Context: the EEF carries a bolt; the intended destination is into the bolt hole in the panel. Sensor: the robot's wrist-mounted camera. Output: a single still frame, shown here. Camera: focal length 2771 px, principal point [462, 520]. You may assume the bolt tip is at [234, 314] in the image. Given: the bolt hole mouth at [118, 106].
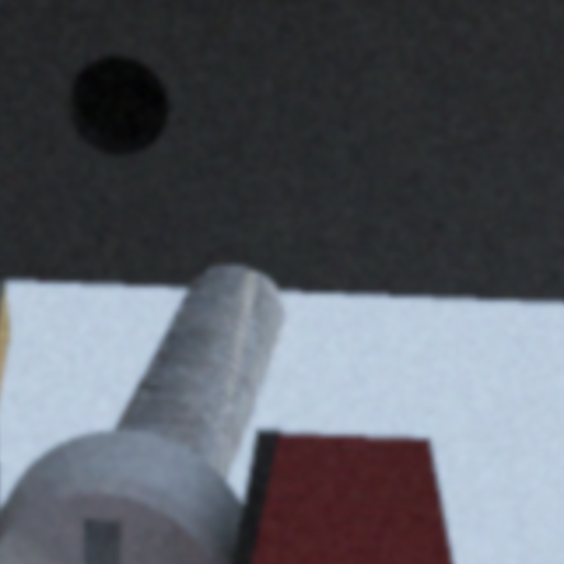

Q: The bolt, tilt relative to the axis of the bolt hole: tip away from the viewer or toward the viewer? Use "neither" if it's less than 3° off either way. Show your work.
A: If it were straight, the bolt would be seen about 21° from end-on
It's seen about 20° from end-on
Its rear end leans 21 - 20 = 1° toward the viewer, so its tip points away from the viewer
=> neither

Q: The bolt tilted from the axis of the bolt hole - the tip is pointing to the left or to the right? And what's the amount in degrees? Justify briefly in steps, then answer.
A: Tip at [234, 314]
30 mm back along its center line: [140, 521]
If it were straight, that would be at [184, 551]
The difference has a component of 50.6 px to the left
At about 22.24 px/mm, that's 50.6 / 22.24 = 2.3 mm
Its rear end leans asin(2.3 / 30) = 4° that way, so its tip points to the right
=> right, 4°
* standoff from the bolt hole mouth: 29.3 mm
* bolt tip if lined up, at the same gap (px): [57, 261]
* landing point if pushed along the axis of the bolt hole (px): [268, 152]
